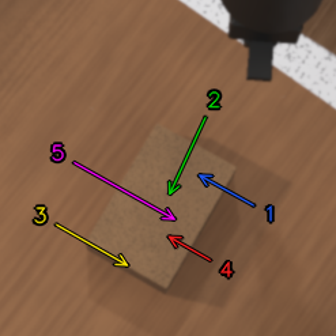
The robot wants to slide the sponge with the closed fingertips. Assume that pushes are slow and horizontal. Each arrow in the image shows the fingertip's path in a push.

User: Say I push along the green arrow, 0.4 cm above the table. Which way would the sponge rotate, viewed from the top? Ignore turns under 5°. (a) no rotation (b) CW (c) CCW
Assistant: a
